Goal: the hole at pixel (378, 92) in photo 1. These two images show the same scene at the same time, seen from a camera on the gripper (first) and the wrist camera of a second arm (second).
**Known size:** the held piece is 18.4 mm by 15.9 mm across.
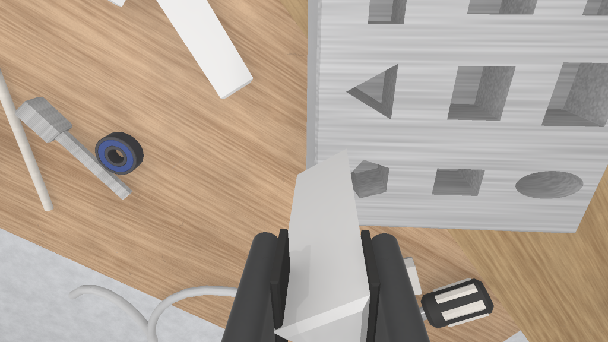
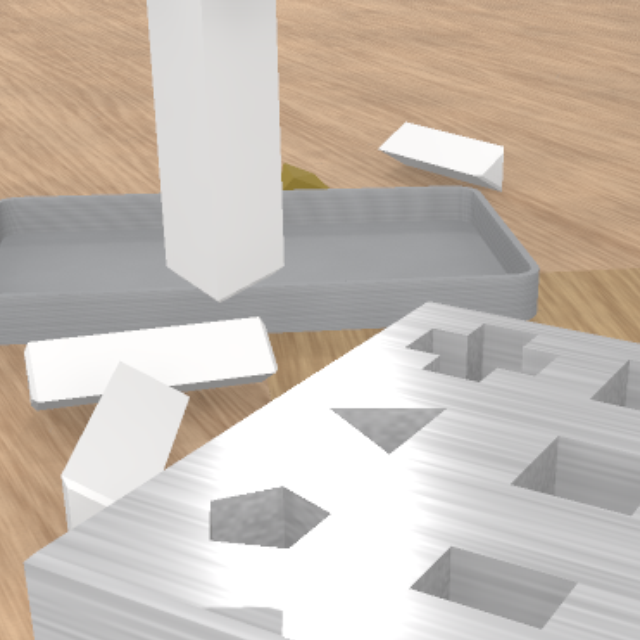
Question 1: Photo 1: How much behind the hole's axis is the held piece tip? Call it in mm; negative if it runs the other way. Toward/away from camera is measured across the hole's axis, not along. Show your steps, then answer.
Photo 1: tip at (329,173), hole at (378,92)
Photo 2: tip at (223,284), hole at (388,422)
Let g be the gap along the axis, d the offset away from photo 1's camera, and s the offset to the right in photo 1
s ≈ -23.3 mm
In photo 1 it looks 13.0 mm out along the axis: 0.28 g + 0.91 d + 0.32 s = 13.0
In photo 2 it looks 21.1 mm out along the axis: 0.9 g - 0.42 d - 0.08 s = 21.1
Solving: g = 27.9 mm, d = 13.9 mm
Answer: +13.9
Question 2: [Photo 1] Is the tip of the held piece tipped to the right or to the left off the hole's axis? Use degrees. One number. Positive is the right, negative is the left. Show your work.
Tip at (329,173)
50 mm back along its center line: (333,291)
If it were straight, that would be at (333,291)
The difference has a component of 0.0 px to the left
At about 5.12 px/mm, that's 0.0 / 5.12 = 0.0 mm
Its rear end leans asin(0.0 / 50) = 0° that way
Answer: 0
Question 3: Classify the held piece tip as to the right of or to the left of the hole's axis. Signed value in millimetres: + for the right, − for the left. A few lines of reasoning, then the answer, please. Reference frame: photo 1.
Tip at (329,173), hole at (378,92)
Gap along the axis ≈ 27.7 mm
Pushed straight in, it lands at (328,141)
Its miss has a component of 60.6 px to the left
Scale that way ≈ 2.6 px/mm
Offset = 60.6 / 2.6 = 23.3 mm
Answer: -23.3
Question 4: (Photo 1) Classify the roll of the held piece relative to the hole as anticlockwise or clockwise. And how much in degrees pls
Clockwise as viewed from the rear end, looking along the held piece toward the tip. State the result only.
anticlockwise, 2°
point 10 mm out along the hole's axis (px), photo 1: (382,99)
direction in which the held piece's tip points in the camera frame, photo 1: [0.06, -0.45, 0.89]
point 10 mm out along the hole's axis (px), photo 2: (388,368)
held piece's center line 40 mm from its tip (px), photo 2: (208,12)
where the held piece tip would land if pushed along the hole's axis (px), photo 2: (232,445)
